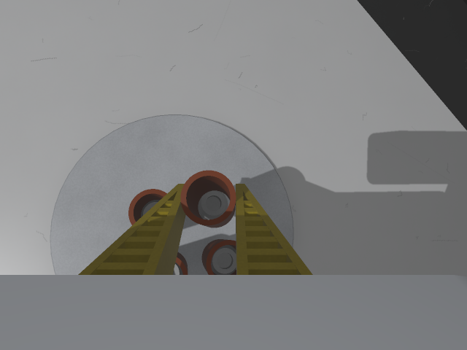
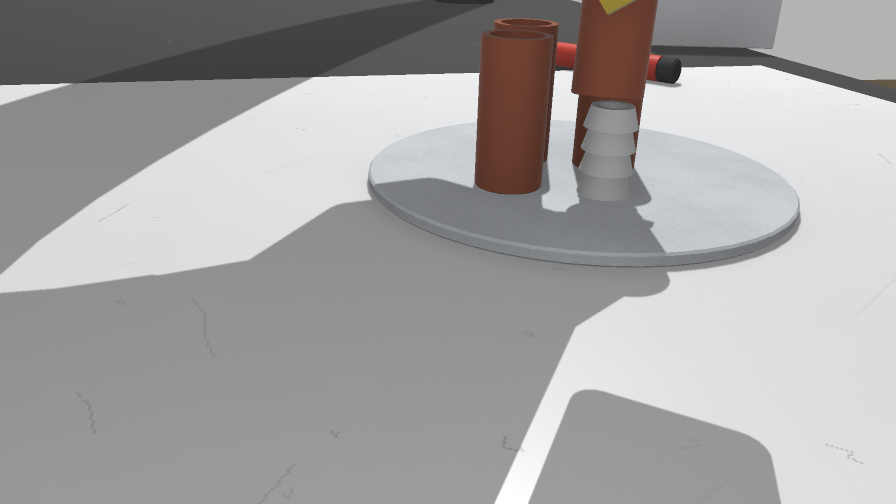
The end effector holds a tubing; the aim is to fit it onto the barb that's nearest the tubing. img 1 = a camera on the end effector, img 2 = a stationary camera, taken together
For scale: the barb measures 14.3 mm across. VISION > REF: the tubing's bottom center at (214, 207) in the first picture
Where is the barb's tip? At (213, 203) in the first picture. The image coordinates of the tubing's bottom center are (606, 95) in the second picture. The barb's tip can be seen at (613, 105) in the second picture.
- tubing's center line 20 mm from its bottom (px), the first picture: (211, 202)
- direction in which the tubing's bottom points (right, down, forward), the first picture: [0.00, 0.17, 0.99]
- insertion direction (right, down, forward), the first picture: [-0.13, 0.17, 0.98]
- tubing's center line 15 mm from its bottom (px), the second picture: (615, 35)
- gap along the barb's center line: 2.3 mm
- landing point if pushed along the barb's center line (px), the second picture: (605, 104)
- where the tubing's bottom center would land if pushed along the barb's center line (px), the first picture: (214, 207)

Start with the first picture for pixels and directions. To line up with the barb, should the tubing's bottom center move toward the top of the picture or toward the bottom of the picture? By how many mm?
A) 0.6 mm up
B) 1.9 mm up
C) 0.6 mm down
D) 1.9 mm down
B

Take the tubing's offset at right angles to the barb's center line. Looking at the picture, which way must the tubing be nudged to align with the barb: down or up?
Up

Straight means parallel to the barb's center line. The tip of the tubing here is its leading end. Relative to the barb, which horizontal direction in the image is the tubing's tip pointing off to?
Right

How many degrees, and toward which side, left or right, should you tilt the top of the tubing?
8 degrees, right

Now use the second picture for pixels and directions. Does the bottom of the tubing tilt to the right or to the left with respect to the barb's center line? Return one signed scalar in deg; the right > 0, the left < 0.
-1

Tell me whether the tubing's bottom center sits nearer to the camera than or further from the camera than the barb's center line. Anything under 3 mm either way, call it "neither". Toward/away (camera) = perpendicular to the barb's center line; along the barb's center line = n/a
neither
